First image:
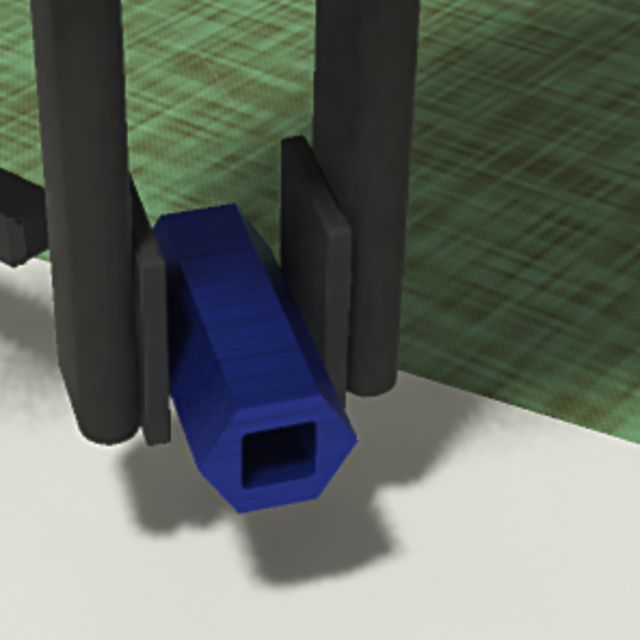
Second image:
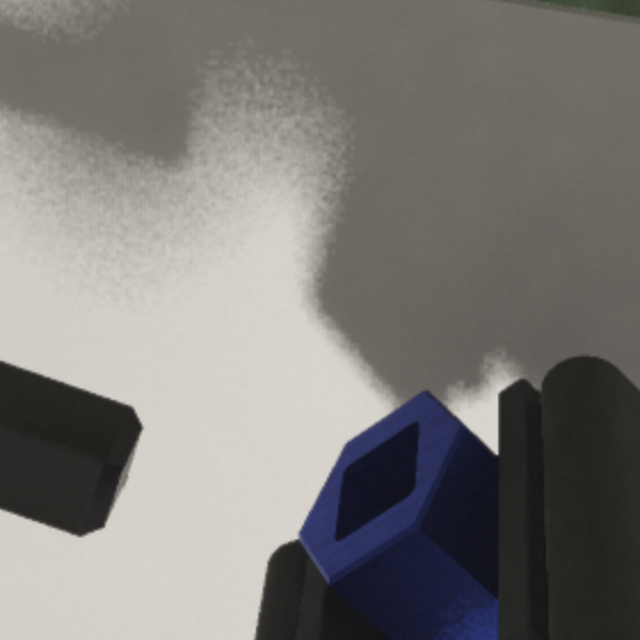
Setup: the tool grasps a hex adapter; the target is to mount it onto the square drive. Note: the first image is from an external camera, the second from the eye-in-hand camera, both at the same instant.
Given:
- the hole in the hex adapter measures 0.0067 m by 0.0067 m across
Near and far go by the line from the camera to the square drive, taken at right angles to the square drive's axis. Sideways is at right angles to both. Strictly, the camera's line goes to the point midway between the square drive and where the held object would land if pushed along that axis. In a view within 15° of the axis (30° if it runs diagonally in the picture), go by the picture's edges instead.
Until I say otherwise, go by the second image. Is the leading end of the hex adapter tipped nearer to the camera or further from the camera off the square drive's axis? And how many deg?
nearer, 27°
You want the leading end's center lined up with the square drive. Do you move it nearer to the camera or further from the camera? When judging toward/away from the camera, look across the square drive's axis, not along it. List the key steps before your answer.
The second image: leading end at (377, 480), square drive at (124, 476)
The first image: leading end at (197, 259), square drive at (40, 233)
Let g be the gap along the axis, d the offset away from the second image's camera, and s the offset downward in the second image
s ≈ -4.9 mm
In the second image it looks 15.2 mm out along the axis: 1.0 g + 0.08 d = 15.2
In the first image it looks -4.3 mm across the axis (down is positive): 1.0 d + 0.06 s = -4.3
Solving: g = 15.5 mm, d = -4.0 mm
So: further
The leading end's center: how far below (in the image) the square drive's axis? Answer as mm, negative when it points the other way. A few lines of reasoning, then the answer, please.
Leading end at (377, 480), square drive at (124, 476)
Gap along the axis ≈ 15.6 mm
Pushed straight on, it lands at (147, 400)
Its miss has a component of 80.1 px toward the top of the picture
Scale that way ≈ 16.5 px/mm
Offset = 80.1 / 16.5 = 4.9 mm
So: -4.9
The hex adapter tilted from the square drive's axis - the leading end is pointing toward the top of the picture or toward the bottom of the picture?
up
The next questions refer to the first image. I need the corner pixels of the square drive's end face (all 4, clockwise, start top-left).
(17, 220), (57, 200), (62, 245), (23, 266)
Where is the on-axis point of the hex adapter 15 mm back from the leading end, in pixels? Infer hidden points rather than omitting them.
(238, 357)
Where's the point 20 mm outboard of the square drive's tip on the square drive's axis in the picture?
(185, 302)
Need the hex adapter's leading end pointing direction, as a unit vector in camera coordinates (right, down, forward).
[-0.27, -0.64, 0.72]
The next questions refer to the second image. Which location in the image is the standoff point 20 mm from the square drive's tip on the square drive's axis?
(413, 577)
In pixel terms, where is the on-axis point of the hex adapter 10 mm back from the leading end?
(478, 571)
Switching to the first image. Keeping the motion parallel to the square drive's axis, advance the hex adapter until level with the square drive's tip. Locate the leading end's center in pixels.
(86, 208)
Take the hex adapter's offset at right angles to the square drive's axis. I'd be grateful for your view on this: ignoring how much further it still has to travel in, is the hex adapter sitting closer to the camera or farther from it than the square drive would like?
farther
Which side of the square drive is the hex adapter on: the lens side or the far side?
the far side
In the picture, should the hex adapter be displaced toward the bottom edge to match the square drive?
Yes
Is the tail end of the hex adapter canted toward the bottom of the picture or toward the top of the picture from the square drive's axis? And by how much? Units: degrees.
down, 27°
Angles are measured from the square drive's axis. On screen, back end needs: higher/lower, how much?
Higher, 27°
